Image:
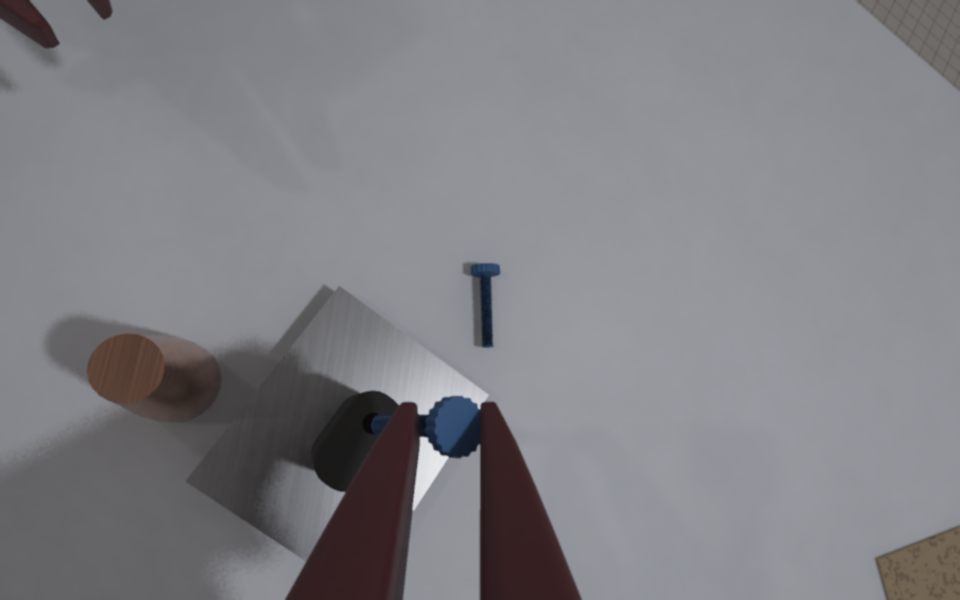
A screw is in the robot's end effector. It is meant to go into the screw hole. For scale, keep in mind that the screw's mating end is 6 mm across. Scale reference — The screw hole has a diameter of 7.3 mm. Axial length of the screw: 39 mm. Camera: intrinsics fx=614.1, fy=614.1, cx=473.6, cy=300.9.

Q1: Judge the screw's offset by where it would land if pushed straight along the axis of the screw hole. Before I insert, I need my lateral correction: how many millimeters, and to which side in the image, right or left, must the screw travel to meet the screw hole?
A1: 2.2 mm, right
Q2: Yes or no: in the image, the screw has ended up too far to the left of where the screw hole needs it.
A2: Yes
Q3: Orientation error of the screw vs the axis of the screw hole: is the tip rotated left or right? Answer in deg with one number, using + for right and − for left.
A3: -21
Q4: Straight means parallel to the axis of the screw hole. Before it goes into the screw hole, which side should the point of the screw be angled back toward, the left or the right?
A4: It should be angled back toward the right.
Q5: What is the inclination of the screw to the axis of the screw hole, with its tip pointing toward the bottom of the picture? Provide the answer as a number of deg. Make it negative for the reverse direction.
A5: 0
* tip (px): [380, 424]
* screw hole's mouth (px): [373, 423]
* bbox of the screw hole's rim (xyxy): [362, 412, 383, 434]
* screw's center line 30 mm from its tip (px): [438, 426]
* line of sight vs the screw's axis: 28 degrees
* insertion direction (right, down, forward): [-0.27, 0.17, 0.95]
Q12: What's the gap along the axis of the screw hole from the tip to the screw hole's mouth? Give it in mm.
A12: Can't tell exactly when looking along the axis: probably 26 to 49 mm. A side view would help.
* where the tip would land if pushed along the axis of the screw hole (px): [366, 422]
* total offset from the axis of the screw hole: 2.2 mm
